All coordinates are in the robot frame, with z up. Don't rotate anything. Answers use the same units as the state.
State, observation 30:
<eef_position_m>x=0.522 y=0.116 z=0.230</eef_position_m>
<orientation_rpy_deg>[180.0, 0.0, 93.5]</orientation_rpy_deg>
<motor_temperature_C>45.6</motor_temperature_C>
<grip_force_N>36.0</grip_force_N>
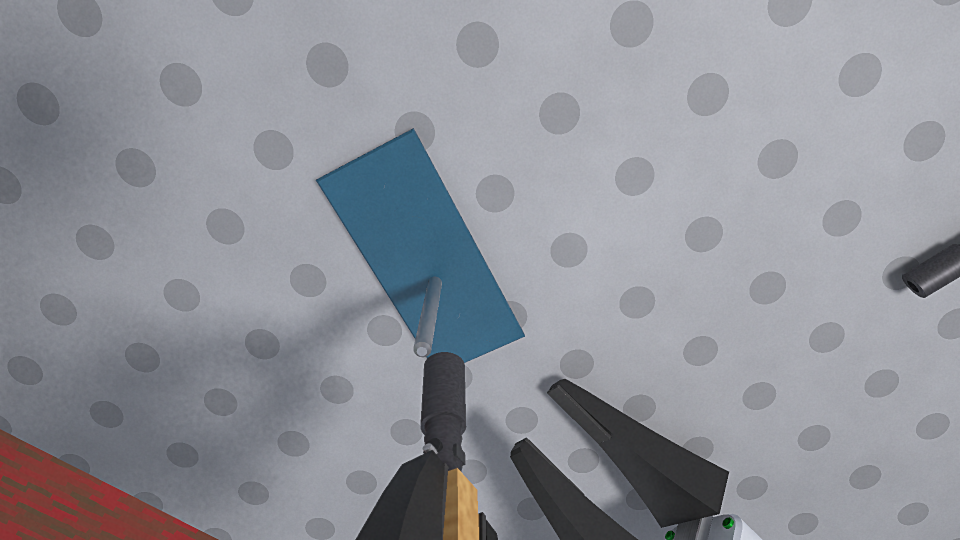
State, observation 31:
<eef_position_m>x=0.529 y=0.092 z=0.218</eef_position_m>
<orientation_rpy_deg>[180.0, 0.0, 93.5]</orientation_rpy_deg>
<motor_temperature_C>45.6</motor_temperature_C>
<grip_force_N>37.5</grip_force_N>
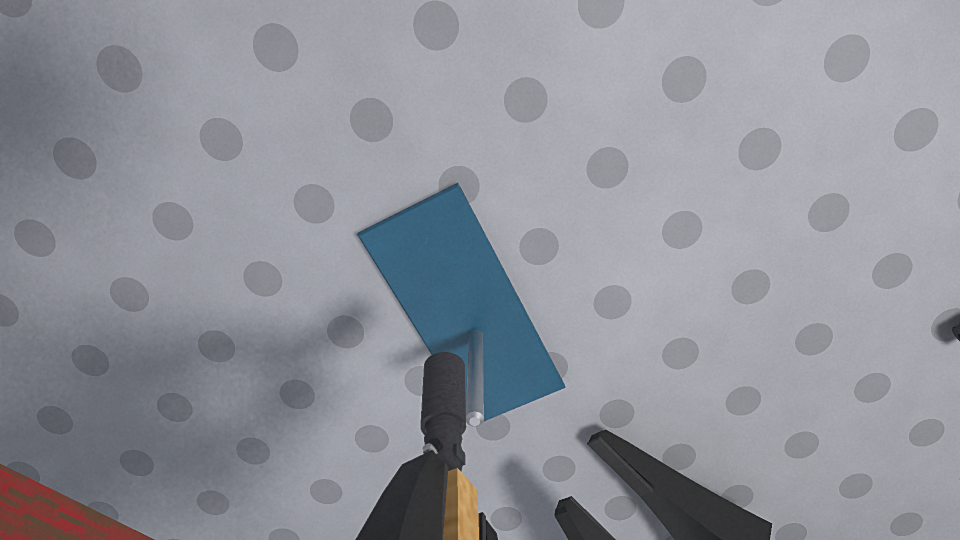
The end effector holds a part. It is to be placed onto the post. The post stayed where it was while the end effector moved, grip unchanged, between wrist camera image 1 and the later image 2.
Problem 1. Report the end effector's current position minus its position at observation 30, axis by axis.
x=0.007 y=-0.024 z=-0.012
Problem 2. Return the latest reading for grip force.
37.5 N
